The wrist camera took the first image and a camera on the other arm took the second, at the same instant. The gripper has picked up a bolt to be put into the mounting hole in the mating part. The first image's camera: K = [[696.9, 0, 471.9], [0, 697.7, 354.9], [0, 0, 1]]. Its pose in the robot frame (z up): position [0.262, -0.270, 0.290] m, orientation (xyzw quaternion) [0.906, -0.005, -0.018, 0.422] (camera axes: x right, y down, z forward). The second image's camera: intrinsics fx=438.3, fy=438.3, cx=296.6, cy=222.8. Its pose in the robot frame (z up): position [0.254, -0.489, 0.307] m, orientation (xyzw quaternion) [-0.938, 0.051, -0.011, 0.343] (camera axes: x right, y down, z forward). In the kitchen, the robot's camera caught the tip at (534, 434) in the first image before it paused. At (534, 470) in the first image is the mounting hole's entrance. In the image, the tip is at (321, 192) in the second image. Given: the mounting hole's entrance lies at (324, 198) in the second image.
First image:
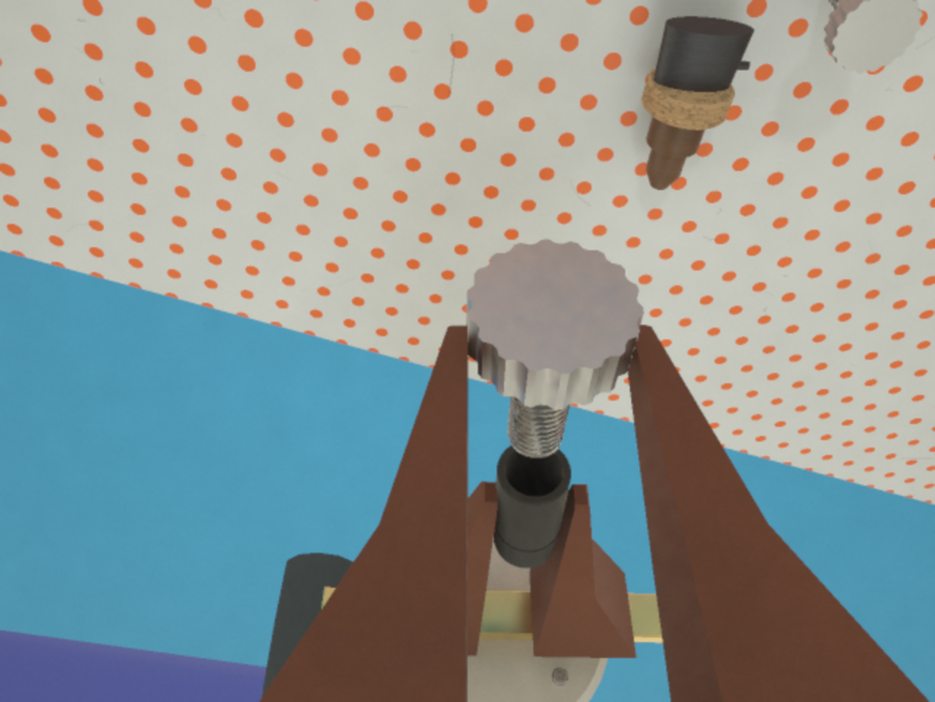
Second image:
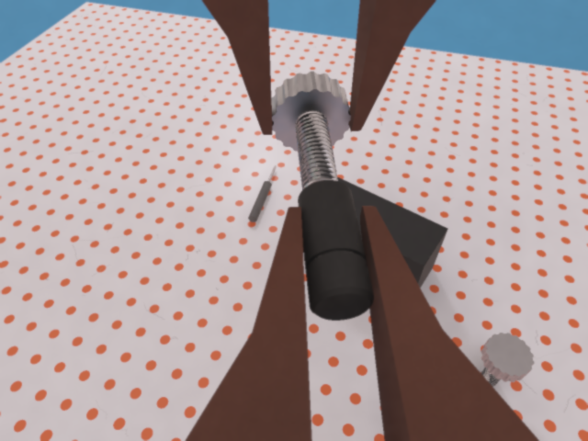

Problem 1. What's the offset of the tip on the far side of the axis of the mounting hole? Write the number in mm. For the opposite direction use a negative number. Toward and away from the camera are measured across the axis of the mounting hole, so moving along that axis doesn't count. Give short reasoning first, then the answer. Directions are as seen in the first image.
The first image: tip at (534, 434), mounting hole at (534, 470)
The second image: tip at (321, 192), mounting hole at (324, 198)
Let g be the gap along the axis, d the offset away from the first image's camera, and s the offset to the right in the first image
s ≈ -0.8 mm
In the first image it looks 7.4 mm out along the axis: 0.49 g + 0.87 d = 7.4
In the second image it looks 2.1 mm out along the axis: 0.75 g - 0.66 d = 2.1
Solving: g = 6.9 mm, d = 4.6 mm
=> 4.6

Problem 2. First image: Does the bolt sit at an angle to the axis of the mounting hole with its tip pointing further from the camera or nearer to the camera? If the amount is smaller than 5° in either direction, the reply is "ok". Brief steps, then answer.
If it were straight, the bolt would be seen about 32° from end-on
It's seen about 31° from end-on
Its rear end leans 32 - 31 = 1° nearer to the camera, so its tip points further from the camera
=> ok

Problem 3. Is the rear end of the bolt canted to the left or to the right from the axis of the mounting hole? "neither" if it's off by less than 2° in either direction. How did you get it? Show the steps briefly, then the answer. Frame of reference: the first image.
Tip at (534, 434)
30 mm back along its center line: (547, 348)
If it were straight, that would be at (546, 345)
The difference has a component of 2.0 px to the right
At about 5.66 px/mm, that's 2.0 / 5.66 = 0.4 mm
Its rear end leans asin(0.4 / 30) = 1° that way, so its tip points to the left
=> neither
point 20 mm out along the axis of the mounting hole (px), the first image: (540, 419)
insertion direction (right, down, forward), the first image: [0.00, 0.62, 0.78]
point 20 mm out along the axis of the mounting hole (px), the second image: (317, 152)
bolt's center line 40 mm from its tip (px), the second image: (309, 110)
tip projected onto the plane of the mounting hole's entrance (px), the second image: (323, 208)
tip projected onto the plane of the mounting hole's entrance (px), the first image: (532, 451)

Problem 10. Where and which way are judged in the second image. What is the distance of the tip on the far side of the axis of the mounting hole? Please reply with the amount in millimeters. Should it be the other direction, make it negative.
4.6

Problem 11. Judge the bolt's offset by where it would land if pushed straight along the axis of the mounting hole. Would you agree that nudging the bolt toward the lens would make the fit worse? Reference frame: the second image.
No
